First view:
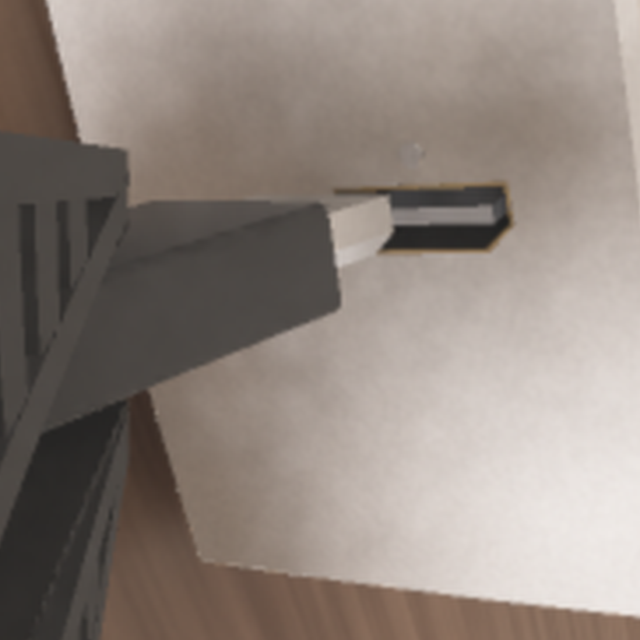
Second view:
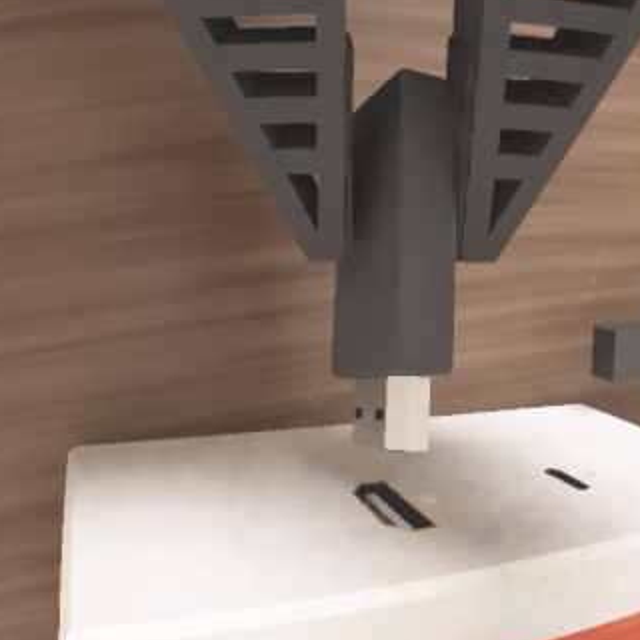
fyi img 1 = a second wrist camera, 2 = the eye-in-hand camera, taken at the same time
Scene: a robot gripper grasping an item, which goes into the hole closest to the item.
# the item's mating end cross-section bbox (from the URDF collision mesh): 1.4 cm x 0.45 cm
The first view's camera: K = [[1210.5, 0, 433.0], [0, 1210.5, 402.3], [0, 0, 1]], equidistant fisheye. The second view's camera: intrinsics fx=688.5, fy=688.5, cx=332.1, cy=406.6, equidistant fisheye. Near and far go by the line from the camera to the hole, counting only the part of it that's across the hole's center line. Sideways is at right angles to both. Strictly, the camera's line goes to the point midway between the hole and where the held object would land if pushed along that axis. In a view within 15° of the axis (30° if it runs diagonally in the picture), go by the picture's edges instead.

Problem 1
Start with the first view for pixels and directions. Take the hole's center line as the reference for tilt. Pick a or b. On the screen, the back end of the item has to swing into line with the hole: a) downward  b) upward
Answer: a
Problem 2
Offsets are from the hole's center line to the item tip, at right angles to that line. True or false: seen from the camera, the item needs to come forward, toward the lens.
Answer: True
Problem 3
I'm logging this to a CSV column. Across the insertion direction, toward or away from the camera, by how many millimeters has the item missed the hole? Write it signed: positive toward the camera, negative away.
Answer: -4.1
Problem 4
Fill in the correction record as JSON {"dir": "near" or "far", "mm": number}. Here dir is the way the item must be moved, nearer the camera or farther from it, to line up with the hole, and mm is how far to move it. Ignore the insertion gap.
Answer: {"dir": "near", "mm": 4.1}
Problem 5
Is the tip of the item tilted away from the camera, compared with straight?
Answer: No
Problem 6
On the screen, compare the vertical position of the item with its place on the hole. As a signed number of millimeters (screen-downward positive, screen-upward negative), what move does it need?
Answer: +4.3 mm
